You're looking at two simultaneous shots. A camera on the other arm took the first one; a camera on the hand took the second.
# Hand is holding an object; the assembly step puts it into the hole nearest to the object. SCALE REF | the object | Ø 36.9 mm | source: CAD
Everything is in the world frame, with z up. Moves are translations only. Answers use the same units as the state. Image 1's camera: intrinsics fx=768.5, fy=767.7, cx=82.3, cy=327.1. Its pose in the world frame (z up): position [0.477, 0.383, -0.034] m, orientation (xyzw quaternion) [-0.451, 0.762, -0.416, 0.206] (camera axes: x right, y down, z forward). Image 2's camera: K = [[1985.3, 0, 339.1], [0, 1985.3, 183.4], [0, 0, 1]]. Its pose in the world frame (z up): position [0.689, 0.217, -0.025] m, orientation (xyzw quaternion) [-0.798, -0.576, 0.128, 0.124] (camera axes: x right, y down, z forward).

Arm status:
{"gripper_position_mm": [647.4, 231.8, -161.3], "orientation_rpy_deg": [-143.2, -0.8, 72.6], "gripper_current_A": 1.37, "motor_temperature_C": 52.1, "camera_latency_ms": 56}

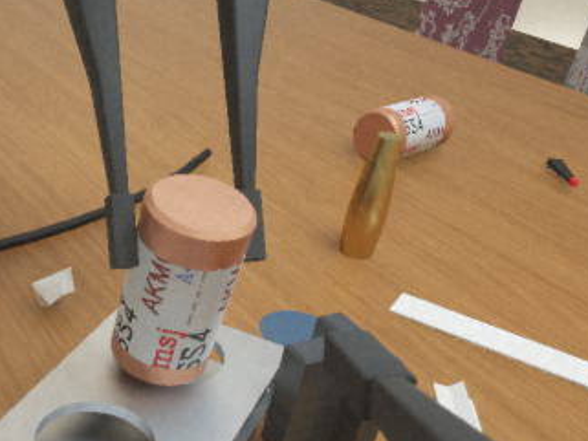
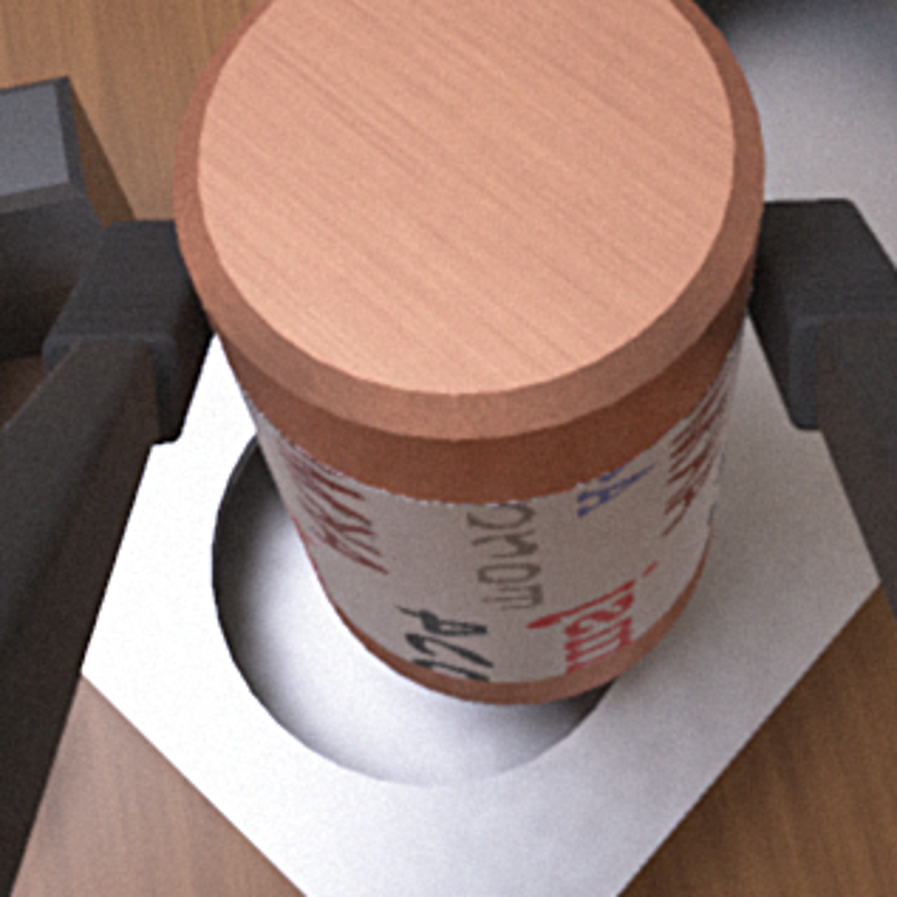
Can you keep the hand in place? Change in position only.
[0.0, 0.0, 0.0]
